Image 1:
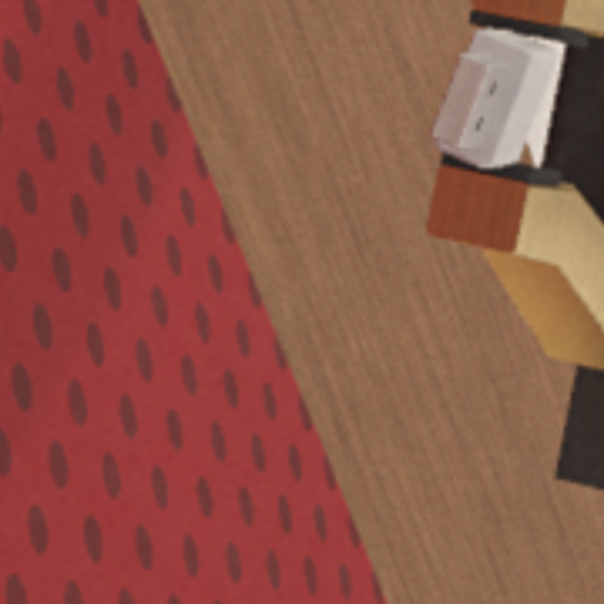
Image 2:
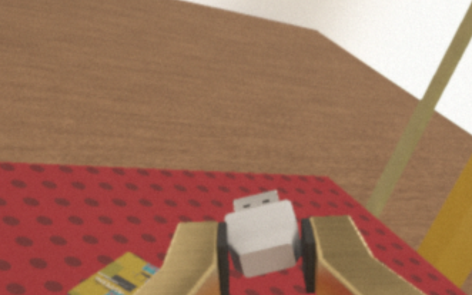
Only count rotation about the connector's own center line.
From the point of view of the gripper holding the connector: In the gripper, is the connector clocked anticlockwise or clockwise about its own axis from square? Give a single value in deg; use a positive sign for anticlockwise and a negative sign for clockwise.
11
